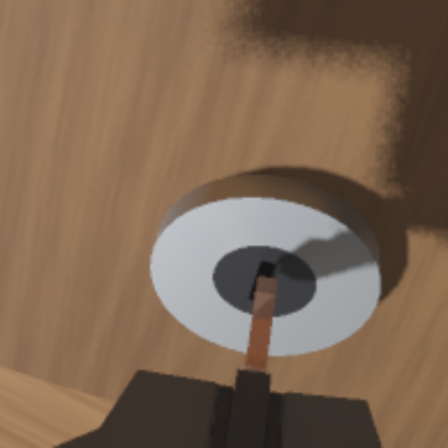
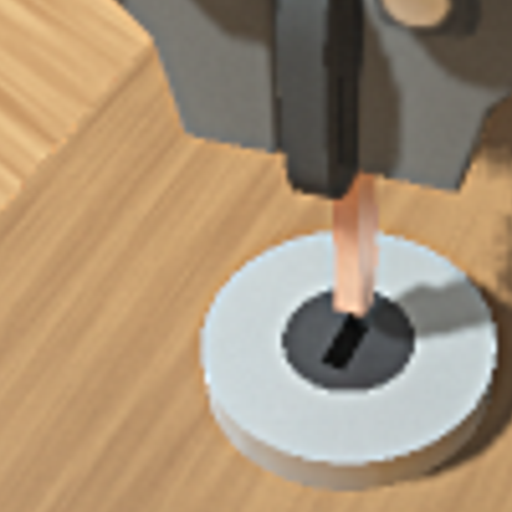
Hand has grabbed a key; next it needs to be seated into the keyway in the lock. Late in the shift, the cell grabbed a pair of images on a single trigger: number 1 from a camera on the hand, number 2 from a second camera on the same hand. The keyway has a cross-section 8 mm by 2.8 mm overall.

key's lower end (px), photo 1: x=267, y=283
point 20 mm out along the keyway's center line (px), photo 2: x=346, y=203
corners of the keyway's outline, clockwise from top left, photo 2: x=352, y=307, x=376, y=315, x=344, y=371, x=319, y=362
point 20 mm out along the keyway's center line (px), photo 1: x=249, y=387
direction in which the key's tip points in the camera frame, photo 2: [0.01, 0.70, 0.72]
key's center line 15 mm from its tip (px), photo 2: x=358, y=199
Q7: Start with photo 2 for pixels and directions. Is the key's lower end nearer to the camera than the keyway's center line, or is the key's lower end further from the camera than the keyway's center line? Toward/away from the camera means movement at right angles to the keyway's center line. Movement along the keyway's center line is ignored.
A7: further
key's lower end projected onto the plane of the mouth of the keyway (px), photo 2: x=359, y=320
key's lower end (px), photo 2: x=359, y=302
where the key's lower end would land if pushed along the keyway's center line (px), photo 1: x=269, y=269
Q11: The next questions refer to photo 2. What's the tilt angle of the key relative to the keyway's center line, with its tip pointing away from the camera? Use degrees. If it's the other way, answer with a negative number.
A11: 0.0
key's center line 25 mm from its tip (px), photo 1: x=247, y=423
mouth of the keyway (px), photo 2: x=348, y=338
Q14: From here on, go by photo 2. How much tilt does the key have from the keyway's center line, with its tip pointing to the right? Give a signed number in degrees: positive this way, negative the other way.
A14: 0.0
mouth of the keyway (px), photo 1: x=264, y=282
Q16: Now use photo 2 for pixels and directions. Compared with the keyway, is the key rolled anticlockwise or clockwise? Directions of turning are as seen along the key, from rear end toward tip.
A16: anticlockwise
